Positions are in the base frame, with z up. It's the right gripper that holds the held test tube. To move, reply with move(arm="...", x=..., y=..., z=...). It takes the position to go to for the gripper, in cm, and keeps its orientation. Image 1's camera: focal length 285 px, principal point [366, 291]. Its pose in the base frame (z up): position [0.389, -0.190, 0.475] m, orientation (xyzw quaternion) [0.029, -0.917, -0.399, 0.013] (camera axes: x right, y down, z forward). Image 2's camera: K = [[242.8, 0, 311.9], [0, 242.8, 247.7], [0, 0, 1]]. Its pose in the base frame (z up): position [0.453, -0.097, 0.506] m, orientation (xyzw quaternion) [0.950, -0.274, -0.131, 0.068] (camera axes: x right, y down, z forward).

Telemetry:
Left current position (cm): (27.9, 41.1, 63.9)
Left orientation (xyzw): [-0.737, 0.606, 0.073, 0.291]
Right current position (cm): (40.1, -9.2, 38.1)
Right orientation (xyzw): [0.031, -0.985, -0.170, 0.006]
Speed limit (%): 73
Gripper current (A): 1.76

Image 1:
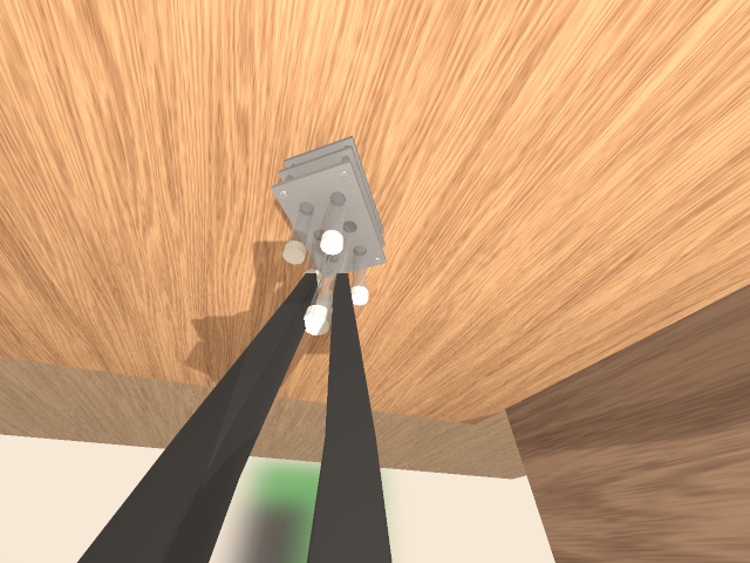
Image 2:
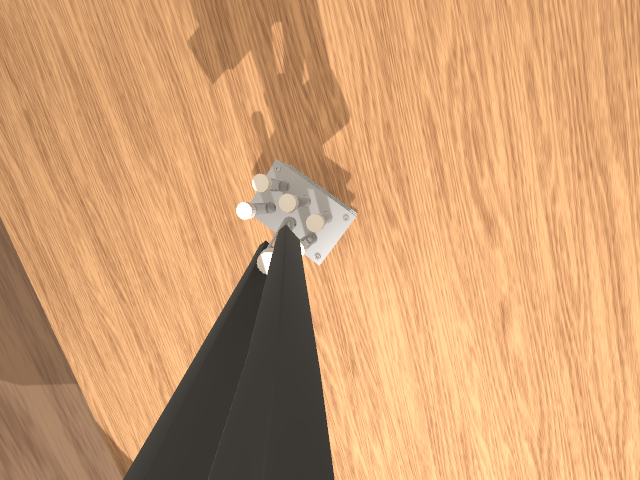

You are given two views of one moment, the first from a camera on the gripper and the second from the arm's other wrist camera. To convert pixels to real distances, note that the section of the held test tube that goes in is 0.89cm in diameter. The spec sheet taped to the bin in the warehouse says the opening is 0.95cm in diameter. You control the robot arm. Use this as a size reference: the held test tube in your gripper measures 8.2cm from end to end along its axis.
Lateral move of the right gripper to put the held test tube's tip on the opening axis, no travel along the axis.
move(arm="right", x=39.8, y=-9.2, z=38.1)

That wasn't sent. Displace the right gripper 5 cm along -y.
move(arm="right", x=40.1, y=-14.2, z=38.1)
